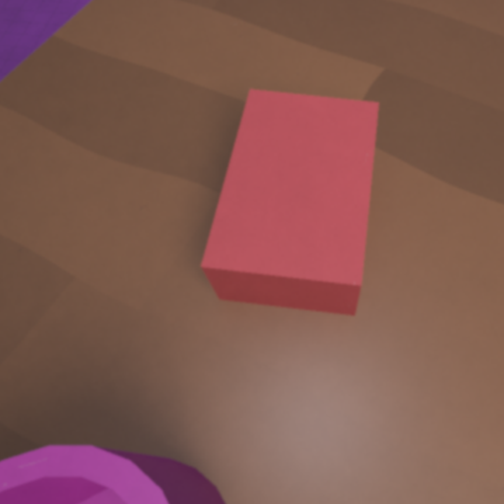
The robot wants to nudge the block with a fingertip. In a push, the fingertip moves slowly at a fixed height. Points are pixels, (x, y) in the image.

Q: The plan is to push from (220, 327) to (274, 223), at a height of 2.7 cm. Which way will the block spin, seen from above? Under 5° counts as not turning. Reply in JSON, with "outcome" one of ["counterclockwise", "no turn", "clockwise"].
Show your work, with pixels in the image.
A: In the image, it goes mostly up.
The center of mass is at (300, 198). Projected to the push's height, it's at (299, 183).
The push's line passes through the center of mass.
Pushing up, through the center of mass, slides it with almost no turn.
Answer: {"outcome": "no turn"}
